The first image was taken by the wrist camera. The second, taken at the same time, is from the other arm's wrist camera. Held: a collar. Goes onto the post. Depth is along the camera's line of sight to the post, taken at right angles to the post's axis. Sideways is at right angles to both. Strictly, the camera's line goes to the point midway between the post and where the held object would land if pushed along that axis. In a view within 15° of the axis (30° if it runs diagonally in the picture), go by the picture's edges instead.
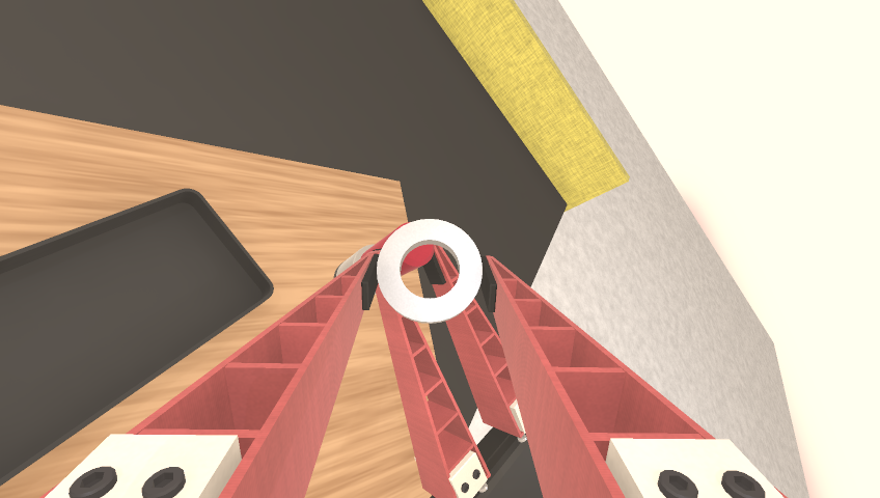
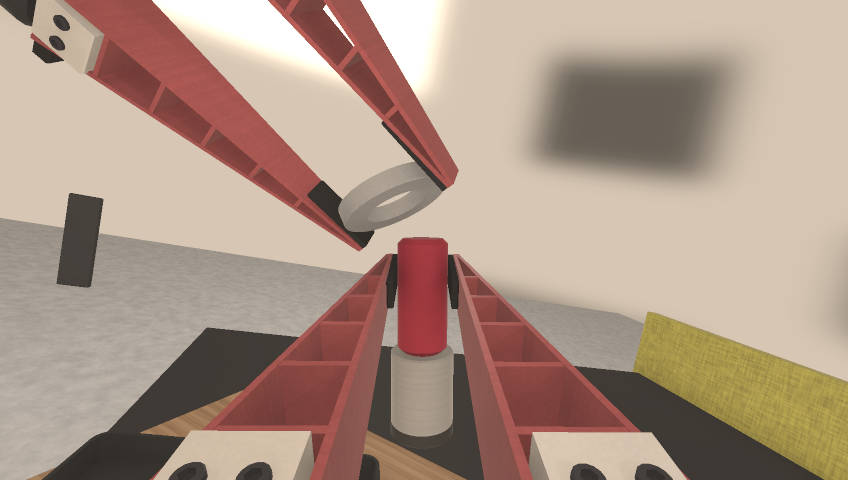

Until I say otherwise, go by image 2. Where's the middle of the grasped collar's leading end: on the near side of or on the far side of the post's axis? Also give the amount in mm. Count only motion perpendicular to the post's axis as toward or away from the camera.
near side, 12.8 mm

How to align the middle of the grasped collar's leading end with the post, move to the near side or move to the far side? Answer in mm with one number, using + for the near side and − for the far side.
-12.8

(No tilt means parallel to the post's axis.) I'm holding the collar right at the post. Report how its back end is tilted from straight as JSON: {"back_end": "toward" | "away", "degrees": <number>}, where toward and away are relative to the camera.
{"back_end": "away", "degrees": 17}

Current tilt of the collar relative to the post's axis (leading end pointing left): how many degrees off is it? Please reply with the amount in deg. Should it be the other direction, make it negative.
-25

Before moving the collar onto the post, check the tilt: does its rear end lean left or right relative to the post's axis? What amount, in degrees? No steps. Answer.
left, 25 degrees
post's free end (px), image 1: [416, 242]
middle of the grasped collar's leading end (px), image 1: [429, 272]
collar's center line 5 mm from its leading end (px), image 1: [429, 269]
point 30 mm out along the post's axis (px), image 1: [453, 219]
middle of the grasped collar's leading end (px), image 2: [397, 206]
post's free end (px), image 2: [422, 238]
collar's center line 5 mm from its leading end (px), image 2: [391, 195]
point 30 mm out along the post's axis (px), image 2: [423, 163]
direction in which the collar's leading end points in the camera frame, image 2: [0.42, 0.89, -0.19]
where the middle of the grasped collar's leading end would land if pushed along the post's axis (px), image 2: [397, 240]
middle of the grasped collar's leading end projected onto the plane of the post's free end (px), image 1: [415, 278]
